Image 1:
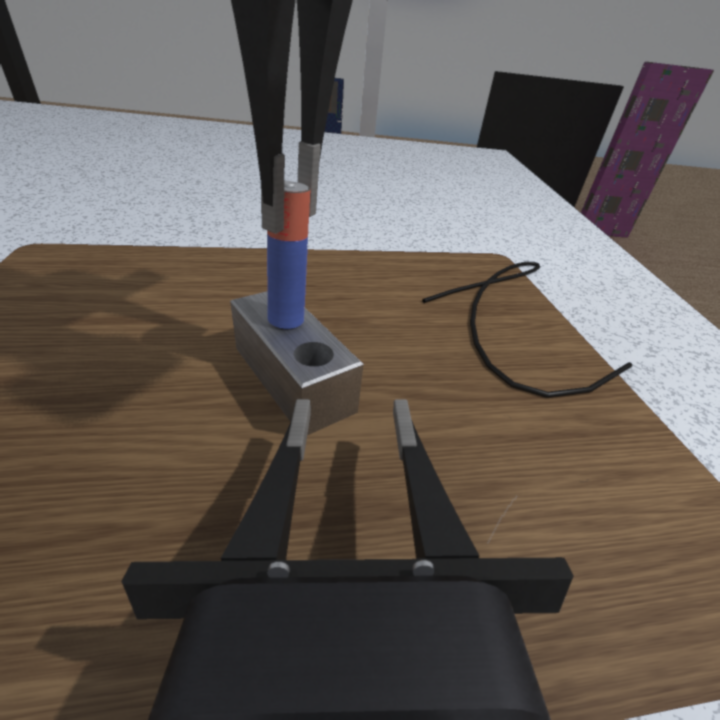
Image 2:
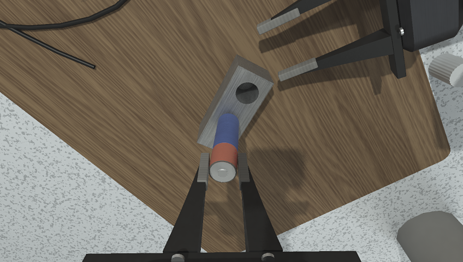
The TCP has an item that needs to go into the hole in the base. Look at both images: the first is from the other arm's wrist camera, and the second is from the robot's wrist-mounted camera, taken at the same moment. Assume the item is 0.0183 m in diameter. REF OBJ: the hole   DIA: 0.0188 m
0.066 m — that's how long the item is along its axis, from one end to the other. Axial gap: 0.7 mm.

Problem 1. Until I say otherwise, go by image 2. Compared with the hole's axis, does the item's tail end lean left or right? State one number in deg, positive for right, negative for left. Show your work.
Leading end at (228, 122)
50 mm back along its center line: (224, 158)
If it were straight, that would be at (229, 158)
The difference has a component of 5.1 px left
At about 1.45 px/mm, that's 5.1 / 1.45 = 3.5 mm
Its tail end leans asin(3.5 / 50) = 4° that way, so its leading end points right
=> -4
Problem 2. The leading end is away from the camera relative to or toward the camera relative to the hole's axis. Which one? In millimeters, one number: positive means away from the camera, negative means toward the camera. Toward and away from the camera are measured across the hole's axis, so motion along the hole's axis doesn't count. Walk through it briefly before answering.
Image 2: leading end at (228, 122), hole at (247, 93)
Image 1: leading end at (285, 319), hole at (313, 353)
Let g be the gap along the axis, d the offset away from image 2's camera, and s the offset to the right in image 2
s ≈ -17.8 mm
In image 2 it looks 21.1 mm out along the axis: 0.4 g + 0.91 d + 0.1 s = 21.1
In image 1 it looks 17.2 mm out along the axis: 0.78 g + 0.27 d - 0.56 s = 17.2
Solving: g = 0.7 mm, d = 24.8 mm
=> 24.8
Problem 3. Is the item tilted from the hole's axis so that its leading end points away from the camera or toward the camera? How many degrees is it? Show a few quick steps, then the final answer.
If it were straight, the item would be seen about 29° from end-on
It's seen about 29° from end-on
Its tail end leans 29 - 29 = 0°
=> 0 deg
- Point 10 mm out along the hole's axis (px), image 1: (314, 336)
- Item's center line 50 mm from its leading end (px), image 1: (287, 221)
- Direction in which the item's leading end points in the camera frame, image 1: [-0.13, 0.80, 0.58]
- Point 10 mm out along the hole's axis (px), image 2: (248, 98)
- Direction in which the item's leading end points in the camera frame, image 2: [0.05, -0.52, 0.86]
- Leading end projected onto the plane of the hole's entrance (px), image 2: (228, 122)
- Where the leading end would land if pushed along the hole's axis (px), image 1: (286, 320)
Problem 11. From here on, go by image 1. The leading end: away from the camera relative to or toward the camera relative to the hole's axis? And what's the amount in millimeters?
Away, 27.4 mm
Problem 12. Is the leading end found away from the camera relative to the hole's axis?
Yes
